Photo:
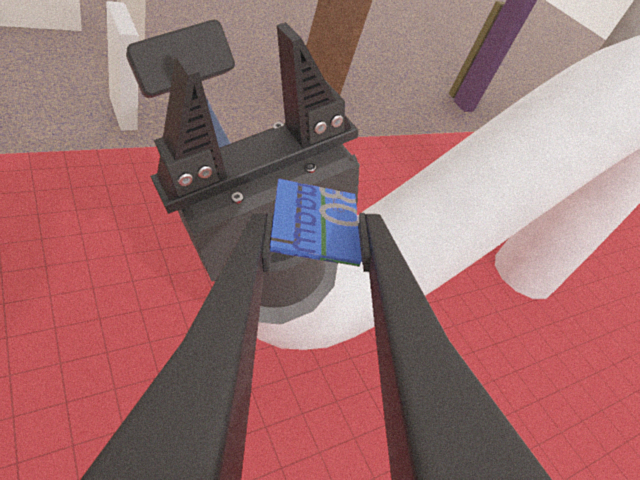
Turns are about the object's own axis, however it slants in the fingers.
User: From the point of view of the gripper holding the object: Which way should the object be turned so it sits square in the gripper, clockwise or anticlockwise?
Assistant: Anticlockwise
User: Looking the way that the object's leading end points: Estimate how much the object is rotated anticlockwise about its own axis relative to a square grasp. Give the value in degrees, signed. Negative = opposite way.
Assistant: -13
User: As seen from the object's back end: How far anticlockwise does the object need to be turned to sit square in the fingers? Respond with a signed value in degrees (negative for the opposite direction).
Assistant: 13
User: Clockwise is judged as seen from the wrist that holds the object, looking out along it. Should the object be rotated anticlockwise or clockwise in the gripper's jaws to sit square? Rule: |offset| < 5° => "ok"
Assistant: Anticlockwise
